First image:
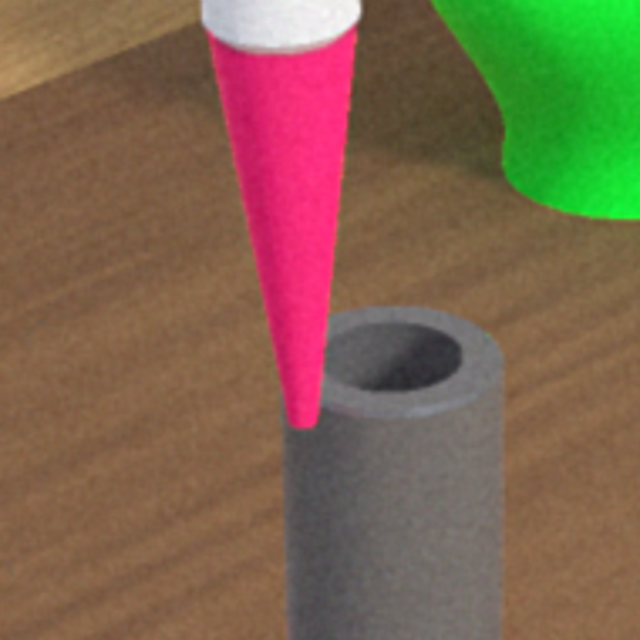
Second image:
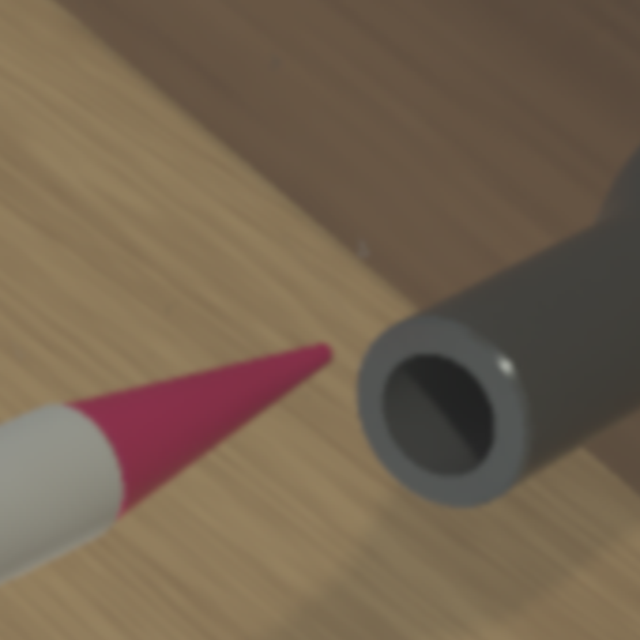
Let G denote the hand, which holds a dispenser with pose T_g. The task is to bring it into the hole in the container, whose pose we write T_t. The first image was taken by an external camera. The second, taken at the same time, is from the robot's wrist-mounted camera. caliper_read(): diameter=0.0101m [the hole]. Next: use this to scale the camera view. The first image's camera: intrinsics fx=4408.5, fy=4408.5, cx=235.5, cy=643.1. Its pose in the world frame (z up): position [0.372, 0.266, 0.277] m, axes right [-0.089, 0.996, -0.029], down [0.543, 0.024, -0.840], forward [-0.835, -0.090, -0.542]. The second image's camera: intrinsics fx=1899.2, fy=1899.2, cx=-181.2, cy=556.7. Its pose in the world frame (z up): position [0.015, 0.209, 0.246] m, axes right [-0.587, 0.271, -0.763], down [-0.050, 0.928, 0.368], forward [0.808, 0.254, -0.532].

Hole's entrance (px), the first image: [391, 356]
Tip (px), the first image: [302, 421]
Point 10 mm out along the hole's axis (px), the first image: [389, 228]
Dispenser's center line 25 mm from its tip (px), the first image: [284, 82]
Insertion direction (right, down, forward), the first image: [0.03, 0.84, 0.54]
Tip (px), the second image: [323, 353]
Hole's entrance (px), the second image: [437, 415]
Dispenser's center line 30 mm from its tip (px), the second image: [66, 472]
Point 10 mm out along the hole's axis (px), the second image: [358, 459]
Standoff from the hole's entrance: 0 mm
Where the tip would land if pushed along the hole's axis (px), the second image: [325, 352]
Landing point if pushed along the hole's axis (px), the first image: [302, 423]

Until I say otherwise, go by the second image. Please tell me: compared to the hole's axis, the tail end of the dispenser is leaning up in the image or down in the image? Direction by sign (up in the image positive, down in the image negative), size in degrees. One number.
1

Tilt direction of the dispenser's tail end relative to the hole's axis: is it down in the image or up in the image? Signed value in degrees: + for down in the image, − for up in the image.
-1

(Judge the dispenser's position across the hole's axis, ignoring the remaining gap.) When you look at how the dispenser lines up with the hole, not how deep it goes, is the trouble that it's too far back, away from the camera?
Yes
